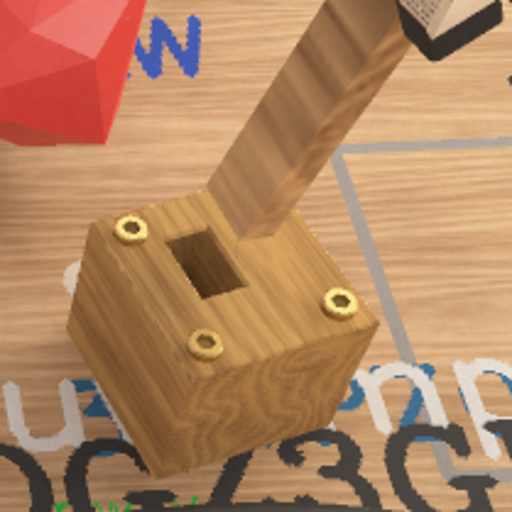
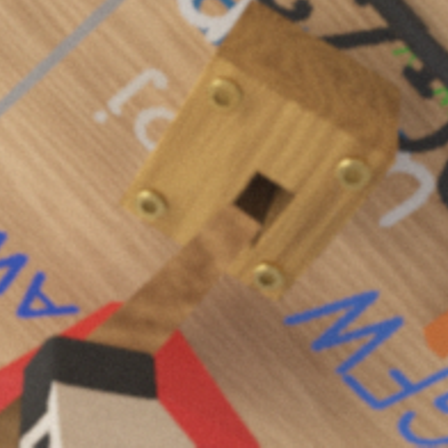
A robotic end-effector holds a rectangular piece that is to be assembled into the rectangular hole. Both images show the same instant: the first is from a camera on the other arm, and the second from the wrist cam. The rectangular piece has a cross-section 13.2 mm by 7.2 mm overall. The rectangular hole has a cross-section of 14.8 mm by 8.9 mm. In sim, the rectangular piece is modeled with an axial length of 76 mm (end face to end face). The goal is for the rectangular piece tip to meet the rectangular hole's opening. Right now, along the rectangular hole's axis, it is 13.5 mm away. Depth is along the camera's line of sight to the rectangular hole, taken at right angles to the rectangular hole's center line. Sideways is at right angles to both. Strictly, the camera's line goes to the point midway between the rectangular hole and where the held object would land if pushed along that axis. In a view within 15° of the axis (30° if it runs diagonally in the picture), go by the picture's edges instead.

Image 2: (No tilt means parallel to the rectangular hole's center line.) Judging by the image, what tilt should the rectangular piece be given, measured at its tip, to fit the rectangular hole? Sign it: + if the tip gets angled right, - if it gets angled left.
-9°
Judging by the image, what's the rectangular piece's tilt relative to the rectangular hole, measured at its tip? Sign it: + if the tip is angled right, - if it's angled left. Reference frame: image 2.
9°
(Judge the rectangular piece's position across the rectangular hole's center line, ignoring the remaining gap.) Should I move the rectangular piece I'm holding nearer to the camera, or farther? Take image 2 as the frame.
I should move it farther.
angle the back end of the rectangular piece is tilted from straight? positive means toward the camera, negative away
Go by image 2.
+8°
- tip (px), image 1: (239, 210)
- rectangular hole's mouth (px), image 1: (204, 261)
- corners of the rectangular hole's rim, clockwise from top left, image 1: (164, 239), (206, 227), (245, 284), (202, 297)
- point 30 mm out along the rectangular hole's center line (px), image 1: (242, 149)
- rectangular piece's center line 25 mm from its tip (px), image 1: (303, 116)
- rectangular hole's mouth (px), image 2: (255, 211)
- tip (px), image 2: (224, 240)
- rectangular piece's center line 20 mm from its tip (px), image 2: (178, 290)
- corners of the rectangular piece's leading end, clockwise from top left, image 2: (228, 201), (261, 226), (220, 277), (188, 253)
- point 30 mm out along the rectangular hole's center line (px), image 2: (215, 310)
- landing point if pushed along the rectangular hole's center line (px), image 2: (241, 200)
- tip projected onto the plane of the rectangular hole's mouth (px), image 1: (222, 258)
